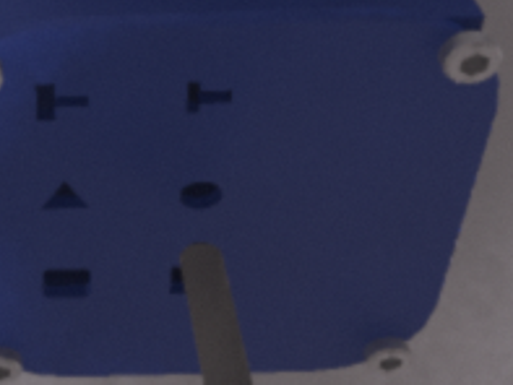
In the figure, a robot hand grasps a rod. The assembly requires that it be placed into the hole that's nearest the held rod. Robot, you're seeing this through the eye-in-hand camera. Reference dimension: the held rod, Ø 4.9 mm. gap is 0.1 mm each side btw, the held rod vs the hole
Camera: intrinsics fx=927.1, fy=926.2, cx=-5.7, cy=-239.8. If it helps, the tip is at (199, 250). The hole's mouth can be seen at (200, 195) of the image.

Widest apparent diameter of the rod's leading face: 27 px
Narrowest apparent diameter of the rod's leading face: 18 px
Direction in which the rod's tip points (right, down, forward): [0.00, -0.45, 0.89]
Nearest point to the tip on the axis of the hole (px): (209, 235)
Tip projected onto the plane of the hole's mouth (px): (191, 210)
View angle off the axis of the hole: 55°
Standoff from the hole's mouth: 5.2 mm
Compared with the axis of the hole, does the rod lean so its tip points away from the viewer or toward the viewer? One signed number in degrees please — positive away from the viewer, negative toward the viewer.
2
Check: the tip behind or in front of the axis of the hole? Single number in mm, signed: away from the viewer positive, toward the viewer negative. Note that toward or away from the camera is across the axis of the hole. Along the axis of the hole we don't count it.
2.5
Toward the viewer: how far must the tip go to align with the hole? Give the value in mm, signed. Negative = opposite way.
2.5
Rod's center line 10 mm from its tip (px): (217, 335)
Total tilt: 2°
